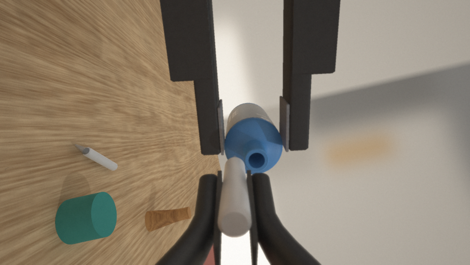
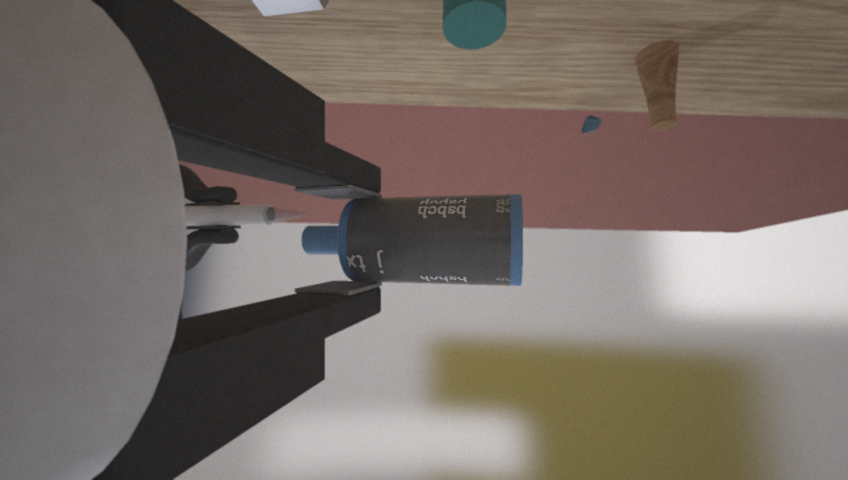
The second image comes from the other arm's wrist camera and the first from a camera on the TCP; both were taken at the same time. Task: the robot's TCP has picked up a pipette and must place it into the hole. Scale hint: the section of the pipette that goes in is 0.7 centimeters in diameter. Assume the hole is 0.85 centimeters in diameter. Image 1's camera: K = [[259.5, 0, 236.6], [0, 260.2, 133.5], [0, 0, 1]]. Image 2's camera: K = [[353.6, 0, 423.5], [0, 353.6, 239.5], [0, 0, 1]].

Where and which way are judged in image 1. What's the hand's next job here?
Swing the pipette's tail end 4 degrees away from the camera, pivoting on its tip. Shift the pipette 10.9 mm right and 3.5 mm away from the camera. Then push it straight in.
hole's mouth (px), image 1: x=256, y=160
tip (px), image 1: x=234, y=156
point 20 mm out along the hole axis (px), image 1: x=260, y=176
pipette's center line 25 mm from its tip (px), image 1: x=234, y=173
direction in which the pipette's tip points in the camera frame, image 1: [-0.01, -0.19, 0.98]
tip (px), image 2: x=304, y=214
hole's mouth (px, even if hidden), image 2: x=308, y=240
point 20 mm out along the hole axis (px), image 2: x=268, y=240
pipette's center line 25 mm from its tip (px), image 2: x=251, y=214
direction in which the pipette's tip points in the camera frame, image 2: [0.99, 0.00, -0.15]
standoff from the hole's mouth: 0.2 mm
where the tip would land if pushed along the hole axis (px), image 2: x=305, y=214
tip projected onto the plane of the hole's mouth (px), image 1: x=234, y=156
